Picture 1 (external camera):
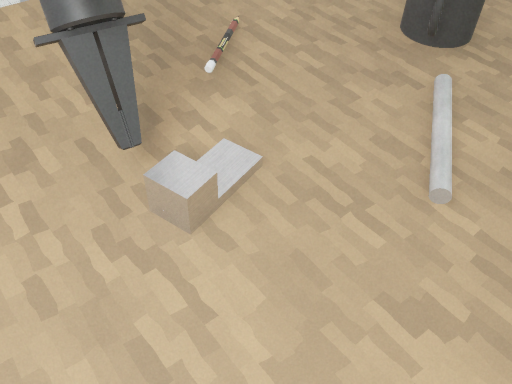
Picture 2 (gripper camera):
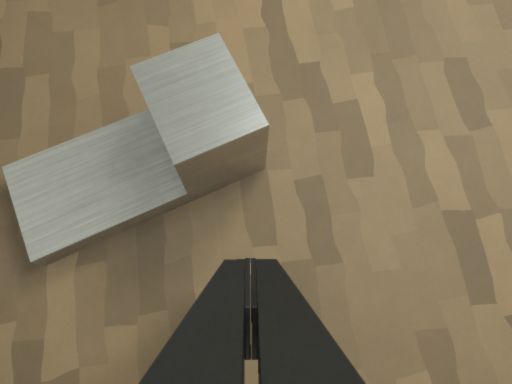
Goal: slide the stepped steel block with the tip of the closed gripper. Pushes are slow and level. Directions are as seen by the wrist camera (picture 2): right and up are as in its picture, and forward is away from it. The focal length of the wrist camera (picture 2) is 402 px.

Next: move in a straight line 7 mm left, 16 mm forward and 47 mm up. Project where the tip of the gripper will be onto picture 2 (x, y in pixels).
[232, 146]

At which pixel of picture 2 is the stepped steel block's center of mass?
[168, 143]

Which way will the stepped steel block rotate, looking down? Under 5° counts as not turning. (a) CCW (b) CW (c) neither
a

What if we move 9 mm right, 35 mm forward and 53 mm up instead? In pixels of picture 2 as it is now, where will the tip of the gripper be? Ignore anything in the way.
[272, 137]

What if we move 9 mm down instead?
[250, 306]
